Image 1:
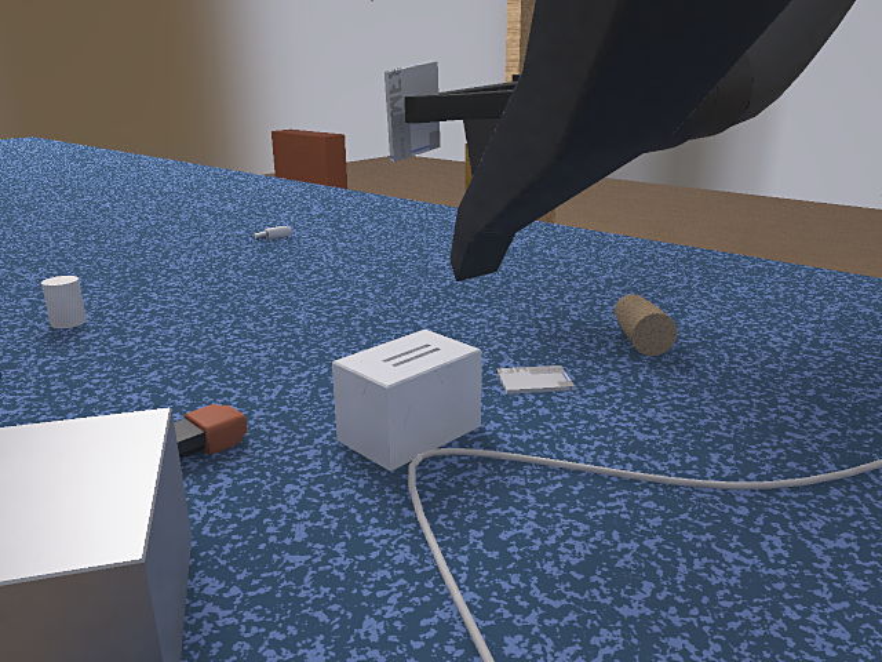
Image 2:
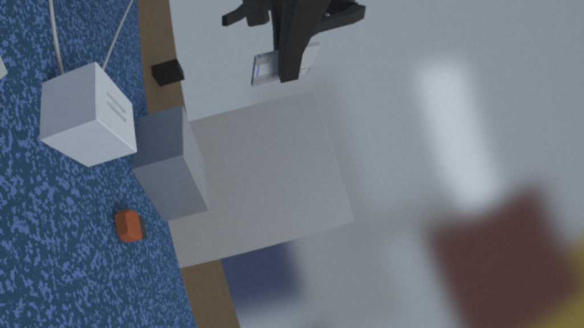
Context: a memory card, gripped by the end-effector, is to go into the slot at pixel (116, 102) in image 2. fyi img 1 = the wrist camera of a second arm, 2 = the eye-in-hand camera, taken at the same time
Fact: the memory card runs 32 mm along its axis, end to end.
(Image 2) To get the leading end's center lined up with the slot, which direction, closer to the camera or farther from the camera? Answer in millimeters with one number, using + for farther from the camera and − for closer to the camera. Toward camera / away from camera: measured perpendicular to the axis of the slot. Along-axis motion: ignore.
+19.4

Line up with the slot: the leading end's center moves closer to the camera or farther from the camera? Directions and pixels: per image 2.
farther

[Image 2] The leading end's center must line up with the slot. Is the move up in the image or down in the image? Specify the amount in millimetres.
up, 4.1 mm

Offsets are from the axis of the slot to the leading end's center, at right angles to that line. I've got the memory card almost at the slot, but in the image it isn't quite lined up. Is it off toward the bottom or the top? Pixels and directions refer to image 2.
bottom

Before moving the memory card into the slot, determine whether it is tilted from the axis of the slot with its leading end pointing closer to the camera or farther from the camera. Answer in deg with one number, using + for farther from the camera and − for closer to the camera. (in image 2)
-10

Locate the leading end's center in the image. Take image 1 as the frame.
(415, 154)

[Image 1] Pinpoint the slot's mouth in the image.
(416, 356)

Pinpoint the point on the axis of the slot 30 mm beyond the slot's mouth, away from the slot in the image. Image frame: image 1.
(415, 283)

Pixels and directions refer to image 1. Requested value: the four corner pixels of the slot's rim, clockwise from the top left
(390, 365), (437, 347), (441, 349), (395, 366)

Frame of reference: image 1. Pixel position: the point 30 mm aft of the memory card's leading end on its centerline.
(411, 71)

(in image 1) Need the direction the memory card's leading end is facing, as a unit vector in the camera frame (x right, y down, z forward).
[0.03, 0.86, 0.51]

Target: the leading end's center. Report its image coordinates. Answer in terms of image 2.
(253, 72)

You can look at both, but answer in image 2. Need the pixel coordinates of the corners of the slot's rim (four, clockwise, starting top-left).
(106, 90), (124, 109), (125, 113), (106, 94)

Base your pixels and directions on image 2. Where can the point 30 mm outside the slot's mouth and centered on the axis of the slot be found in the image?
(166, 86)

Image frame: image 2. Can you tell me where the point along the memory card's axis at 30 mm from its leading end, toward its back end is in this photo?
(310, 58)

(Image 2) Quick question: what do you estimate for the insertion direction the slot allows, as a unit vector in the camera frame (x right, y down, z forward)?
[-0.96, 0.25, -0.11]

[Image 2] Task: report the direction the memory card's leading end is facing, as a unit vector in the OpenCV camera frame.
[-0.91, 0.31, -0.27]

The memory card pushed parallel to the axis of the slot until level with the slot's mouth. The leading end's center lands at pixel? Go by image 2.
(105, 114)

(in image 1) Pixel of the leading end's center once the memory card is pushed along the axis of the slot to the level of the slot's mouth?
(419, 338)

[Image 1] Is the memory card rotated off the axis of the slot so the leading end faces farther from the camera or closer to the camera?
farther

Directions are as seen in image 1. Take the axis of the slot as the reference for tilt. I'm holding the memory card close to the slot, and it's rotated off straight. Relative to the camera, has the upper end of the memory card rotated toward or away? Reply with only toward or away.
toward
